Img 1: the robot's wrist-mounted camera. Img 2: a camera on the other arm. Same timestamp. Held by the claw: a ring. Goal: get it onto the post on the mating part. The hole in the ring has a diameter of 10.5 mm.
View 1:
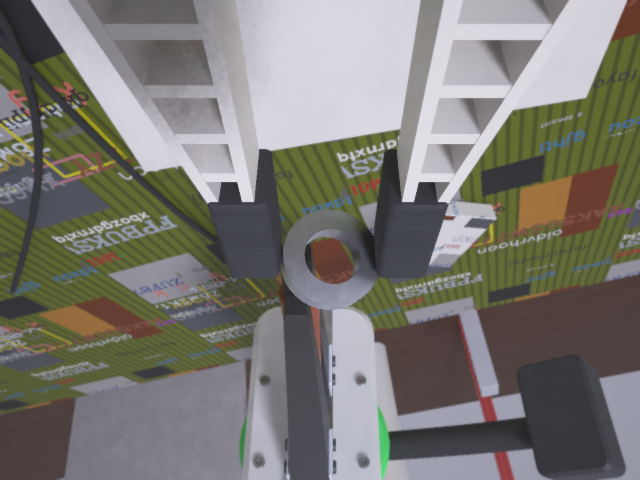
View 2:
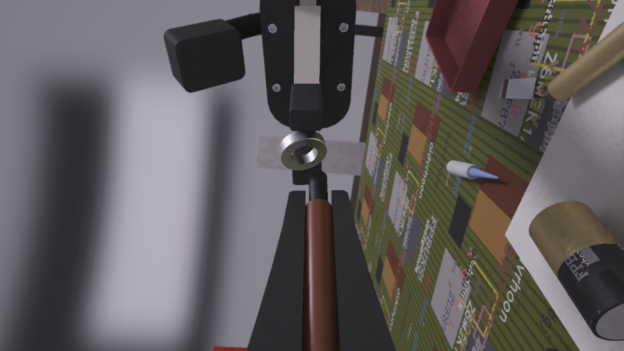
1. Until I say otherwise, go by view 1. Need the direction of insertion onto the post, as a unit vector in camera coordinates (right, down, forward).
[0.00, 0.54, 0.84]

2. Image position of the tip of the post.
(294, 253)

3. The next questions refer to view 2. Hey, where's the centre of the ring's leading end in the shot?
(304, 155)

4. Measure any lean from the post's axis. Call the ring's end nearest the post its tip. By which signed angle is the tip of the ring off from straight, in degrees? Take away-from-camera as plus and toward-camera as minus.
+13°

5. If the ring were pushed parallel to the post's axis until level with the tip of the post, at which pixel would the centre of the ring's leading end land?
(303, 163)

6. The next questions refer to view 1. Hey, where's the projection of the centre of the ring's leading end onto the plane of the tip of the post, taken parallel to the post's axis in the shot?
(327, 275)

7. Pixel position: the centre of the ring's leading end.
(327, 262)

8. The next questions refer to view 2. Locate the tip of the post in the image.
(318, 177)

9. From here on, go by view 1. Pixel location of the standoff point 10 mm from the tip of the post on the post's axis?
(291, 225)

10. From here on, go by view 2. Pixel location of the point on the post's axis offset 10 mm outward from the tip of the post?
(317, 161)

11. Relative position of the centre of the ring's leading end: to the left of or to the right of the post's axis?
Left

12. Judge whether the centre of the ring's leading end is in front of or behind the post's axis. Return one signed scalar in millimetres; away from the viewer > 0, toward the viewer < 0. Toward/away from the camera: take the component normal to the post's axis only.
-7
